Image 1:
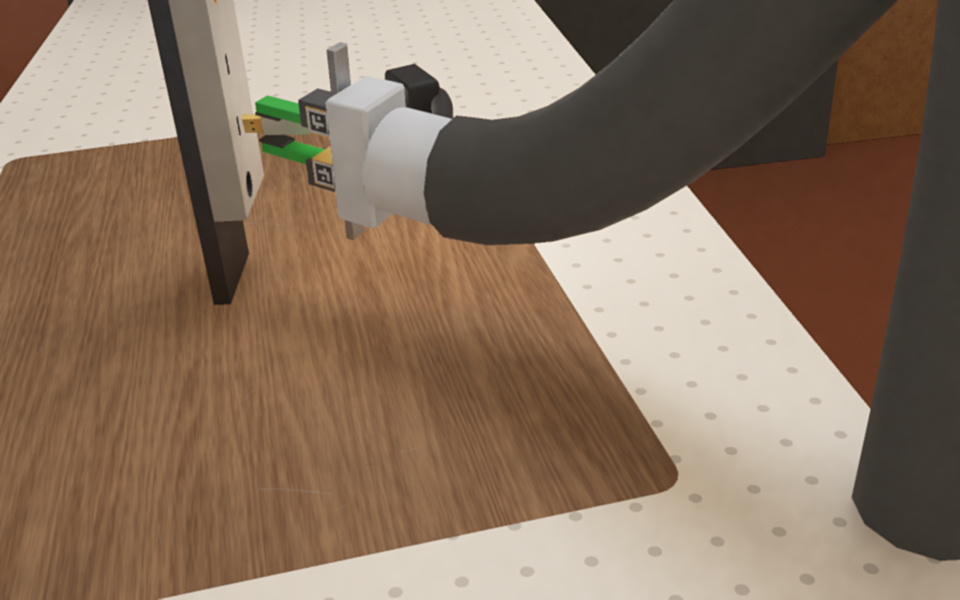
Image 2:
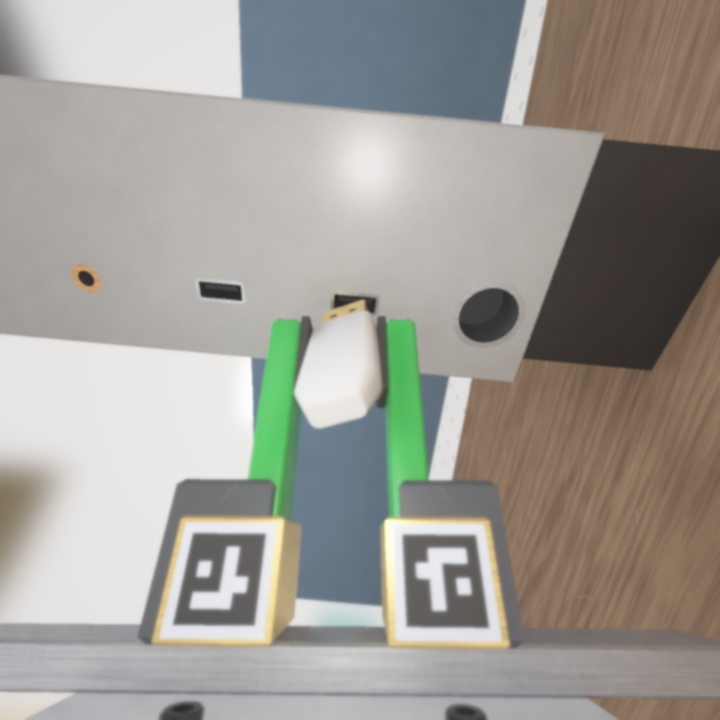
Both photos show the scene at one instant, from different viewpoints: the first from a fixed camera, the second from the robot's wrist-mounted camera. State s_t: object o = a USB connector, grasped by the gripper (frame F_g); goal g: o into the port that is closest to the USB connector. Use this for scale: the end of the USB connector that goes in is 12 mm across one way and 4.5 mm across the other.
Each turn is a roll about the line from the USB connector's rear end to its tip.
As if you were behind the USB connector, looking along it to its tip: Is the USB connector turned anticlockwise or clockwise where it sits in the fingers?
anticlockwise
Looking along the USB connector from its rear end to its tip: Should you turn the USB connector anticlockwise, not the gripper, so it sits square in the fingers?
no
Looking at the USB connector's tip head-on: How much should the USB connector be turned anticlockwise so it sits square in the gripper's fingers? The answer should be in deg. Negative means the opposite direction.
+19
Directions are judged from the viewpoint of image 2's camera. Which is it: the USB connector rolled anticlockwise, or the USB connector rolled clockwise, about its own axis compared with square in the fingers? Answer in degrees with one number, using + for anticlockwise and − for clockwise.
+19
